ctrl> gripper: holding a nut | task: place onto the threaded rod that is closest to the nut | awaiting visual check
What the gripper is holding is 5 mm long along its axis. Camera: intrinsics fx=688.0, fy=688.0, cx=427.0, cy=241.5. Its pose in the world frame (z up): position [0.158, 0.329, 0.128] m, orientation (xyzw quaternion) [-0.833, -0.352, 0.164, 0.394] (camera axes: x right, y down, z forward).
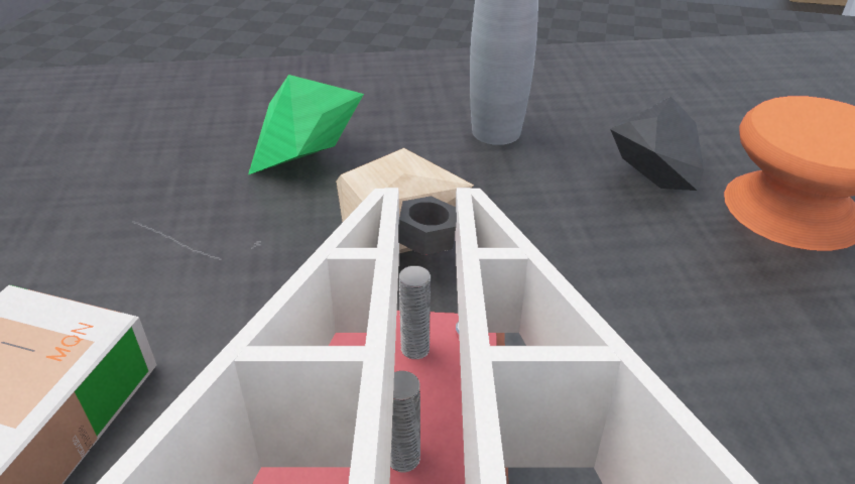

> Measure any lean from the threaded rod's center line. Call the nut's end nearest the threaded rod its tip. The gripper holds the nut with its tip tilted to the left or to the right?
The tip is tilted to the left.
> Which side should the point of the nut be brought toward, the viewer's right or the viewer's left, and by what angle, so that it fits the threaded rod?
The viewer's right, 5°
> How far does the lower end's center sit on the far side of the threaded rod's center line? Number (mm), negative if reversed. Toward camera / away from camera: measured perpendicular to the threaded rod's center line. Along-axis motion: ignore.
-1.7
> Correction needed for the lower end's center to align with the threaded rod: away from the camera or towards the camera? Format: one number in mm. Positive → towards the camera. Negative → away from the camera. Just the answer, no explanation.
-1.7
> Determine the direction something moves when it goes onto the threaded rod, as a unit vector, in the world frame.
[0.00, 0.00, -1.00]
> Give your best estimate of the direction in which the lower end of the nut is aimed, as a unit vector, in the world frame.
[-0.04, -0.10, -0.99]
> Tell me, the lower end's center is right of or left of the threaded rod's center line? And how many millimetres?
2.0 mm right
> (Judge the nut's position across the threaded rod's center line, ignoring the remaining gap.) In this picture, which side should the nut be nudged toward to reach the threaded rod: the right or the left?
It should be nudged toward the left.
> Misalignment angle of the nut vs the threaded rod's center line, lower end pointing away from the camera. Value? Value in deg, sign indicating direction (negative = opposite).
-2
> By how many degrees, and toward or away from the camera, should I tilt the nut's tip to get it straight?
2 degrees, away from the camera.
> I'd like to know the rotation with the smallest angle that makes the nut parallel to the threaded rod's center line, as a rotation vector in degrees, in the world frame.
[6, -2, 0]
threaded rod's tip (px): (414, 275)
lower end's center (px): (425, 237)
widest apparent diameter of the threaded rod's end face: 31 px
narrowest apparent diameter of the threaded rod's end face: 21 px
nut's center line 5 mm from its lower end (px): (428, 213)
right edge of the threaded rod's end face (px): (430, 275)
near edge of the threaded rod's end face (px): (414, 286)
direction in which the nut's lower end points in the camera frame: [-0.10, 0.79, 0.60]
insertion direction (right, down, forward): [-0.01, 0.77, 0.64]
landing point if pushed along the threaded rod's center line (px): (425, 281)
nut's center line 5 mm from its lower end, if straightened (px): (426, 214)
